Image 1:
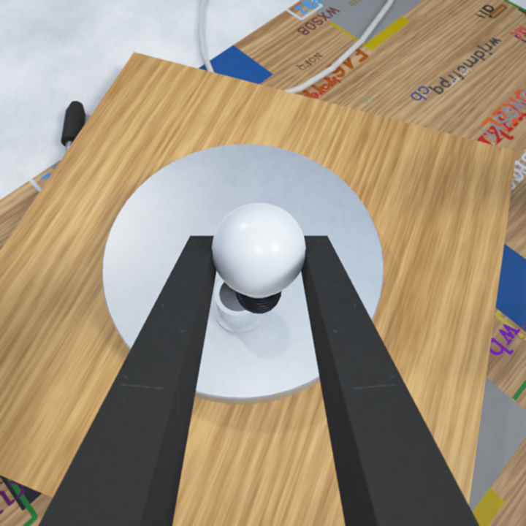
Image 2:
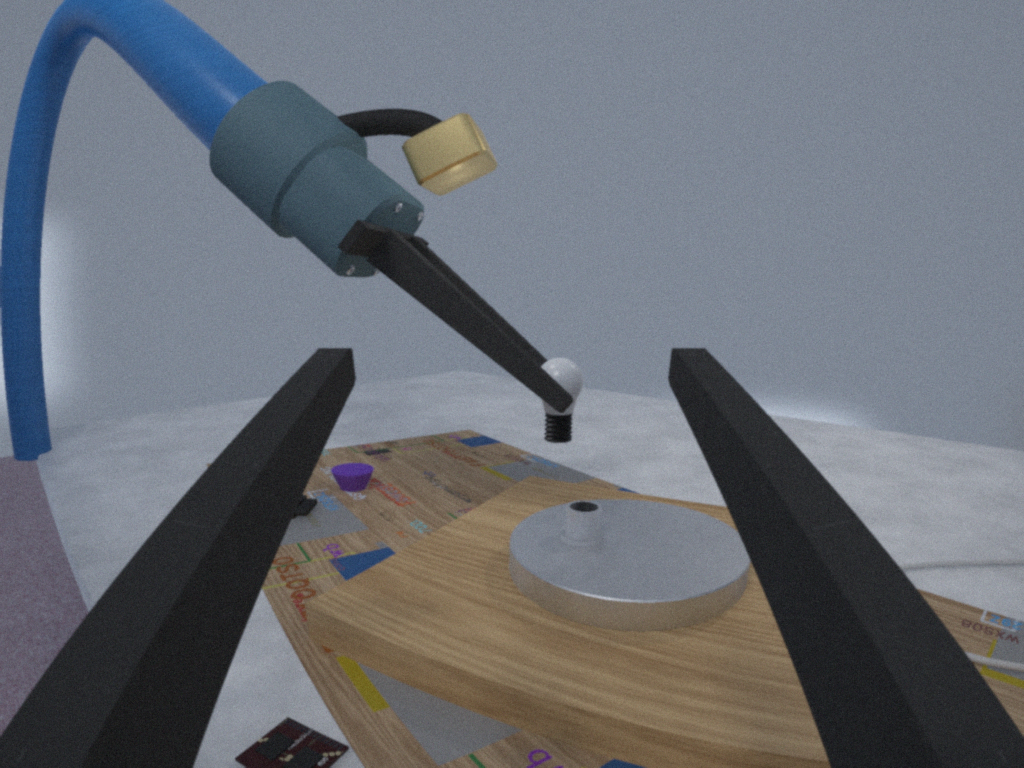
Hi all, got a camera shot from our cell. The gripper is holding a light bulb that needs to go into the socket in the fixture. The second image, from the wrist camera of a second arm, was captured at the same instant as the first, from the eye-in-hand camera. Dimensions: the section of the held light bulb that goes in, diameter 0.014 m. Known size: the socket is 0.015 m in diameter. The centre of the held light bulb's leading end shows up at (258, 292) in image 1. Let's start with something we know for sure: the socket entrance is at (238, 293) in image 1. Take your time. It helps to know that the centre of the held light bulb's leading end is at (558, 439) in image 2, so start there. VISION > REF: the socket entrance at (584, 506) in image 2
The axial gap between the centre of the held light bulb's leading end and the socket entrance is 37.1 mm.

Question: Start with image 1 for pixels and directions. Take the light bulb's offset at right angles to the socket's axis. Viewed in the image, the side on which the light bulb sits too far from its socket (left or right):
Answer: Right
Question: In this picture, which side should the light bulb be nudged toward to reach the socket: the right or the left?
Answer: It should be nudged toward the left.
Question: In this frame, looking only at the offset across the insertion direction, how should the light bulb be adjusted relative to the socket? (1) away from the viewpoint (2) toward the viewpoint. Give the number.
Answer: 1
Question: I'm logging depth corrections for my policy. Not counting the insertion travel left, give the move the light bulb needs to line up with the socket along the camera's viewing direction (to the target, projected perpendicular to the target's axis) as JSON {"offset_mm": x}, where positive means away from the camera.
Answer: {"offset_mm": 14.8}
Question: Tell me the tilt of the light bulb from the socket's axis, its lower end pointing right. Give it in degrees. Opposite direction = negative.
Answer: 0
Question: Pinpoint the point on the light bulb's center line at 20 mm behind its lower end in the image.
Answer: (258, 265)
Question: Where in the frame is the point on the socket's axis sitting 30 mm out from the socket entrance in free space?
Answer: (234, 260)
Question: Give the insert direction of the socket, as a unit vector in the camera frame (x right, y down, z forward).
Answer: [0.00, 0.42, 0.91]
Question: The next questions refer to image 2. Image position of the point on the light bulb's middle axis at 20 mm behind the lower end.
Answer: (559, 399)
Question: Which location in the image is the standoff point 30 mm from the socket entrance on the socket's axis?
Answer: (587, 451)
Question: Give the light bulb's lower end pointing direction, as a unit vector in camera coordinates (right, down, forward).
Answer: [-0.01, 0.99, 0.16]
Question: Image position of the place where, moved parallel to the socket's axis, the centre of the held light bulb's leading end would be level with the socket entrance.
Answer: (555, 510)
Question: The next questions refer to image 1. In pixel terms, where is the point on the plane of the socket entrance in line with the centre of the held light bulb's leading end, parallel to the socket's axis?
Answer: (258, 328)
